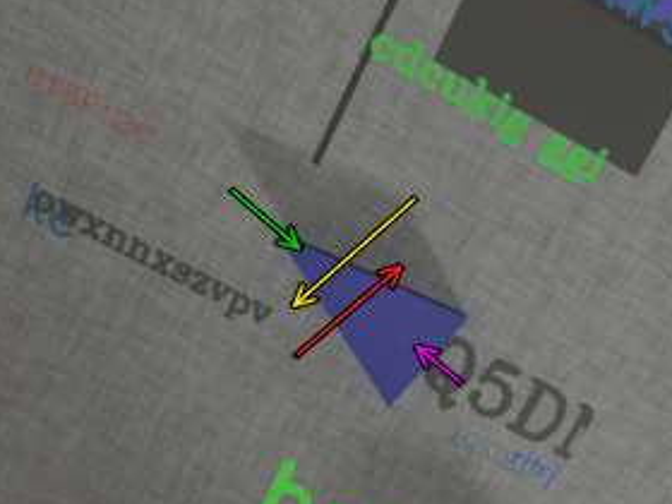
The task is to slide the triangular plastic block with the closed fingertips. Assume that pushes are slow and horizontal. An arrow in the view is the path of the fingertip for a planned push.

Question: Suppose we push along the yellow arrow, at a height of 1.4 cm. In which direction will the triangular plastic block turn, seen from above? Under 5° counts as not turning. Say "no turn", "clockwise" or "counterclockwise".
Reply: counterclockwise
